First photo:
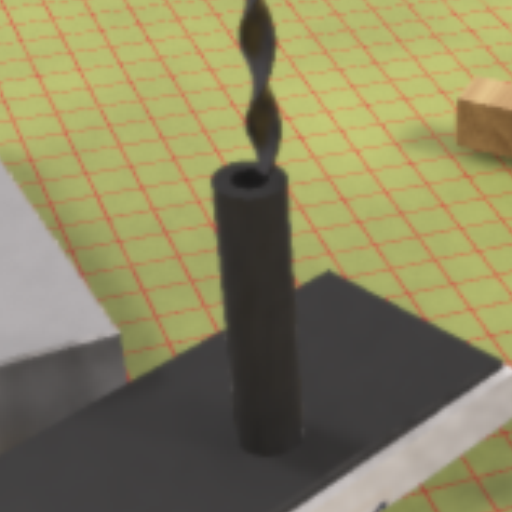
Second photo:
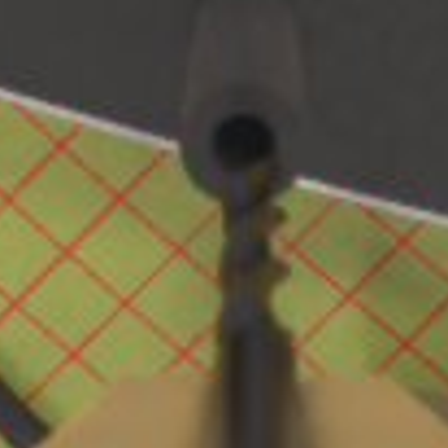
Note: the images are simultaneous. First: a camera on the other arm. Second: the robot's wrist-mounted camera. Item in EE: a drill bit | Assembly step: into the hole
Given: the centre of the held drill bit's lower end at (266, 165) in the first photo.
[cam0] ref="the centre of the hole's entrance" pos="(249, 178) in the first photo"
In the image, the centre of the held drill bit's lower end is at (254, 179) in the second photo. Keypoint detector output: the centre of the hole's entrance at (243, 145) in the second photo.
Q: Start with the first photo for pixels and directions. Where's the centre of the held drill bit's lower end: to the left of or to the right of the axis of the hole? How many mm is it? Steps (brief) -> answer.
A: Leading end at (266, 165), hole at (249, 178)
Gap along the axis ≈ 2.1 mm
Pushed straight in, it lands at (267, 179)
Its miss has a component of 17.5 px right
Scale that way ≈ 7.73 px/mm
Offset = 17.5 / 7.73 = 2.3 mm
Answer: right, 2.3 mm
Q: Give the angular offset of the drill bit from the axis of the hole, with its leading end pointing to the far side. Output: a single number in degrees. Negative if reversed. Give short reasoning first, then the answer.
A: If it were straight, the drill bit would be seen about 60° from end-on
It's seen about 60° from end-on
Its back end leans 60 - 60 = 0°
Answer: 0
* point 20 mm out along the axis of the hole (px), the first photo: (238, 37)
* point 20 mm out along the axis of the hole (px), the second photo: (241, 223)
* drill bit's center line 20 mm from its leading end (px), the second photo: (254, 263)
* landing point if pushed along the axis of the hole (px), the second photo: (254, 171)
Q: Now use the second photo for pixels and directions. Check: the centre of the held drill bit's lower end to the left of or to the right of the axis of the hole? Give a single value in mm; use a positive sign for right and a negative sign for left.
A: 0.9
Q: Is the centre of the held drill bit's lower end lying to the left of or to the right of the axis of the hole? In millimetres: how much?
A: right, 0.9 mm
